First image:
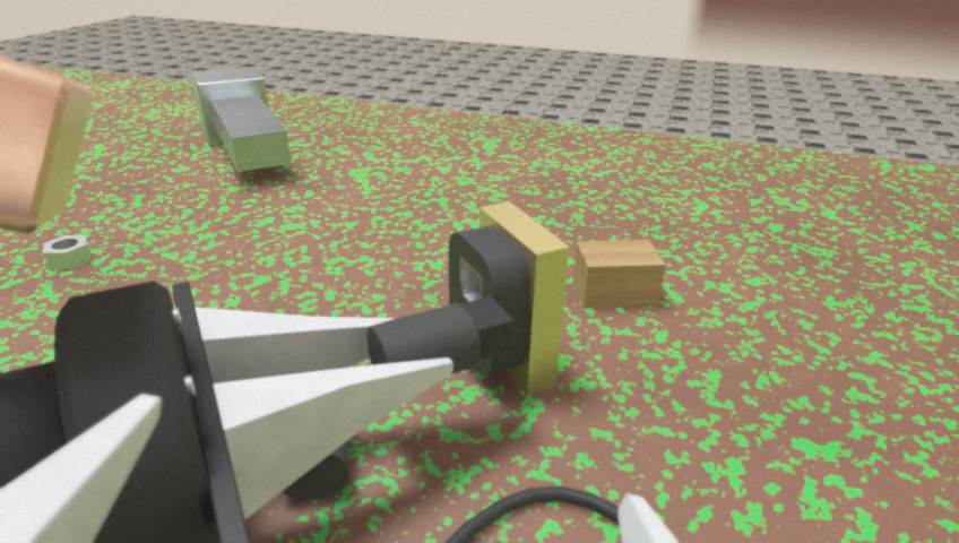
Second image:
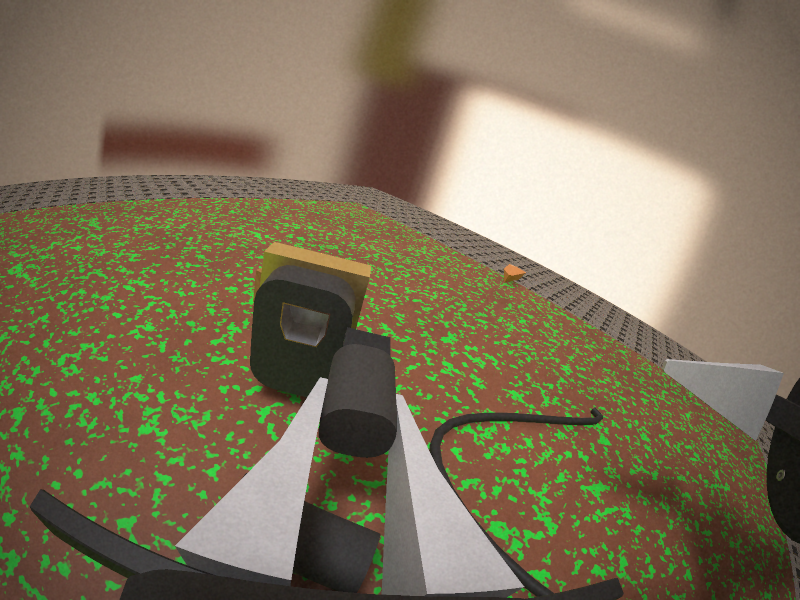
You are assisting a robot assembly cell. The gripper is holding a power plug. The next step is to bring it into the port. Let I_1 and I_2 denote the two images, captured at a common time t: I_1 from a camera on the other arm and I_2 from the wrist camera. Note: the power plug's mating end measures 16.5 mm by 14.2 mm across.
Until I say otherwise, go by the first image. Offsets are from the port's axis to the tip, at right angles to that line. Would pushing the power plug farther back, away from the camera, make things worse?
No
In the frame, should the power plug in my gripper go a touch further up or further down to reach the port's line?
up
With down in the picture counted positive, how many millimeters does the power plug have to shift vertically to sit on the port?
-16.5 mm
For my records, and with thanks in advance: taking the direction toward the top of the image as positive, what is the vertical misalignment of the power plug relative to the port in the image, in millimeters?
-16.5 mm
